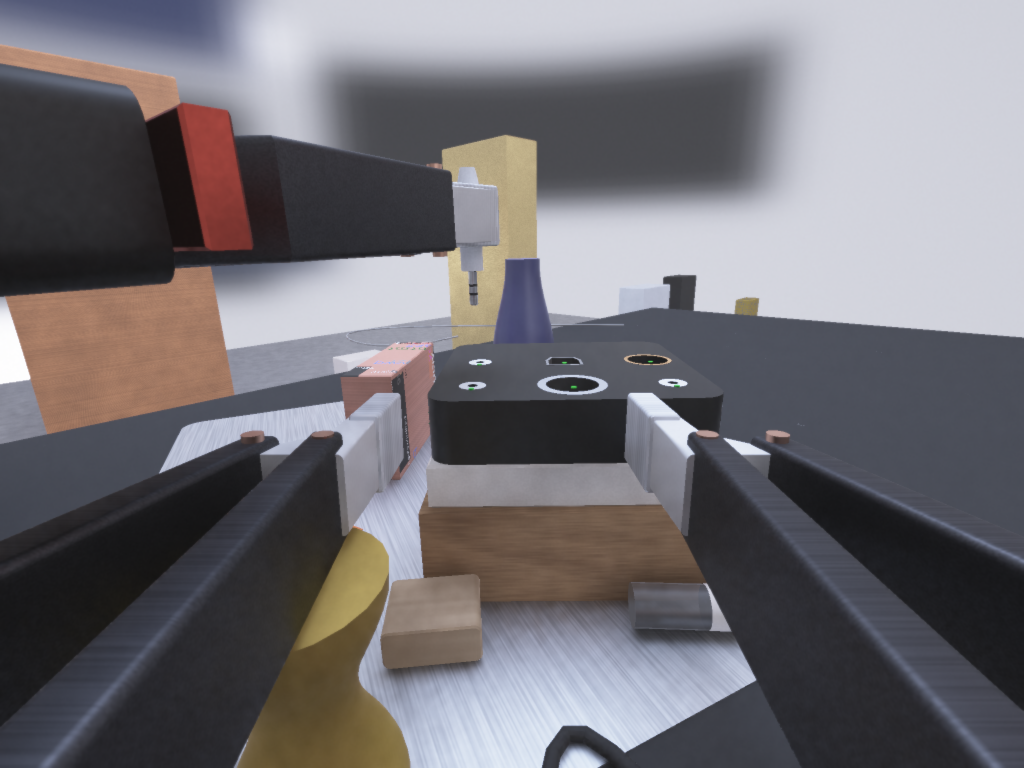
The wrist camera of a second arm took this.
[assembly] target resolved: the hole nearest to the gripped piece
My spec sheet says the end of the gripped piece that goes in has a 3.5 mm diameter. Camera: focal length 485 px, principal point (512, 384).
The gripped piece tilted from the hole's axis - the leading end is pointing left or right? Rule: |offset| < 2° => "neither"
neither
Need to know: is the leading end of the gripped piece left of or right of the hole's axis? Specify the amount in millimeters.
Left, 2 mm
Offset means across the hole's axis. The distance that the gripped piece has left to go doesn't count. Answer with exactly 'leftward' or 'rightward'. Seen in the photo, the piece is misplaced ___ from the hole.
leftward
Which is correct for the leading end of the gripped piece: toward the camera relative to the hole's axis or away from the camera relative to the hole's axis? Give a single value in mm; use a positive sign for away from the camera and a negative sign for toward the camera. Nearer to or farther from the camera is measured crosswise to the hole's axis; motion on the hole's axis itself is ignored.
3
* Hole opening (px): (480, 362)
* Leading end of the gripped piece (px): (474, 305)
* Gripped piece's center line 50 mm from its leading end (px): (467, 174)
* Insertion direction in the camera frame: [0.02, 0.96, 0.28]
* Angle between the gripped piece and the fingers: 90.0°
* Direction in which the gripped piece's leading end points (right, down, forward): [0.03, 0.96, 0.29]
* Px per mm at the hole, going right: 2.4
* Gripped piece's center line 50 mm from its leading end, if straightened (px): (468, 174)
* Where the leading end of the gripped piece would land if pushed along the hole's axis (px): (476, 360)
